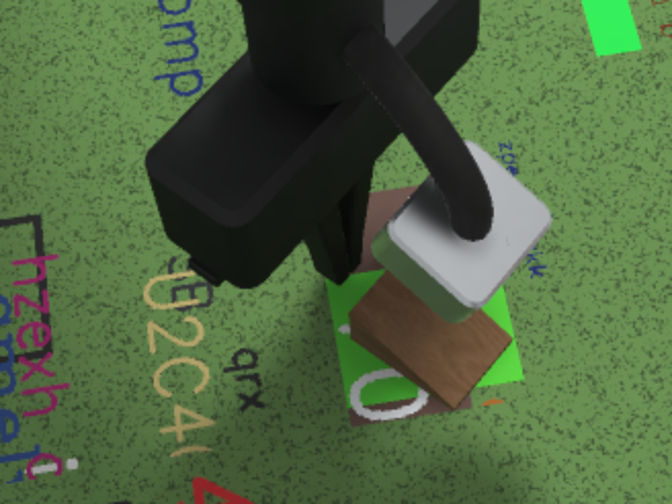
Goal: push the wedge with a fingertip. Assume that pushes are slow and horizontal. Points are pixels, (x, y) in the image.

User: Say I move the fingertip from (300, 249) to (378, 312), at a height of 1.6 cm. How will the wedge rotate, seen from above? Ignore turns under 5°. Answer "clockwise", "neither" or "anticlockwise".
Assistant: anticlockwise
